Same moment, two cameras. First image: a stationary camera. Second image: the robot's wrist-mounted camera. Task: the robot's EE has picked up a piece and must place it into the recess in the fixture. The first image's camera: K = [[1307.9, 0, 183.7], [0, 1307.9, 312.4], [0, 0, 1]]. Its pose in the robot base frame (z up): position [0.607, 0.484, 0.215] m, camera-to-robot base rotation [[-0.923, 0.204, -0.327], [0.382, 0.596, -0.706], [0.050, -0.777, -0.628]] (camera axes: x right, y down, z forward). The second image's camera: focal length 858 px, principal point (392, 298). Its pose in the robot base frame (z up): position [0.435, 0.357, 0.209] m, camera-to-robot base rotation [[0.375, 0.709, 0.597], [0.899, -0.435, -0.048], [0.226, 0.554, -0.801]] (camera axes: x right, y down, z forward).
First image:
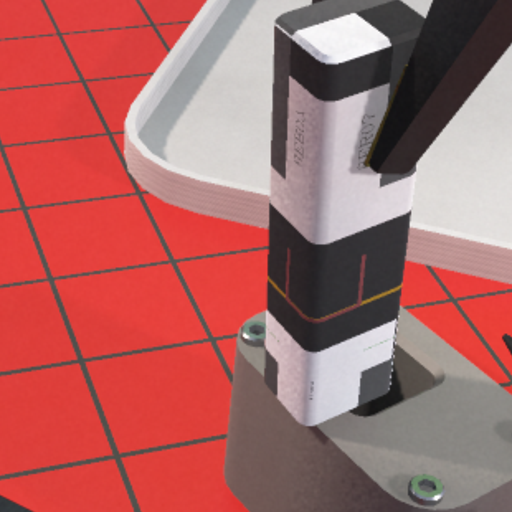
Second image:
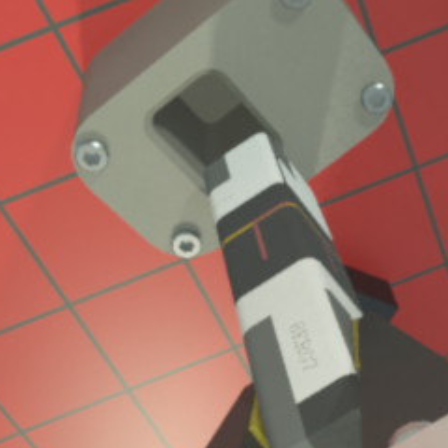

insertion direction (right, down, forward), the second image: [-0.23, -0.55, 0.80]
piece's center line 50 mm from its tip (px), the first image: (343, 160)
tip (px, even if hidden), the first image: (326, 386)
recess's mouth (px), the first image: (374, 370)
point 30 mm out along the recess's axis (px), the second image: (226, 212)

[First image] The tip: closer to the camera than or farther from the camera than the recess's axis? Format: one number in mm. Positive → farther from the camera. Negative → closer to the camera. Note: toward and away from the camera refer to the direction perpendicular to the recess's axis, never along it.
-9.0

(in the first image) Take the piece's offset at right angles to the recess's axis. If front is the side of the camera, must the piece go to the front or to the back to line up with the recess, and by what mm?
To the back, 9.0 mm.
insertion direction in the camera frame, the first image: [-0.05, 0.78, 0.63]
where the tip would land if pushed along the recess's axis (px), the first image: (325, 394)
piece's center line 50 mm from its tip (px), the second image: (315, 350)
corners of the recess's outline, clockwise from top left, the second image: (144, 124), (211, 70), (282, 149), (218, 198)

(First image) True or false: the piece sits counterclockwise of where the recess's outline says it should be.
False.

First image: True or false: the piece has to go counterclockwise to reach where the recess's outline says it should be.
True.
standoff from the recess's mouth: 2.0 mm
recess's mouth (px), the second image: (215, 137)
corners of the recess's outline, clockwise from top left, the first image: (305, 364), (386, 328), (443, 376), (360, 415)
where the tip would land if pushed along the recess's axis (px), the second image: (258, 179)

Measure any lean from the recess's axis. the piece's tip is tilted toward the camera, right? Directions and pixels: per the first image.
no

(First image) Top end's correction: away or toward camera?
away
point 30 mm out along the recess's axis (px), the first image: (399, 239)
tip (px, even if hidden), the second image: (259, 184)

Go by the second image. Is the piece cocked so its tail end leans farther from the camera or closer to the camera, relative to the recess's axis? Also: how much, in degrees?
farther, 4°

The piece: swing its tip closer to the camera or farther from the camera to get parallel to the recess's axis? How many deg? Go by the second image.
farther, 4°

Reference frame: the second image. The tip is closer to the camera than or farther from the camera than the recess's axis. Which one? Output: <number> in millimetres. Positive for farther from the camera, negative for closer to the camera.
10.2
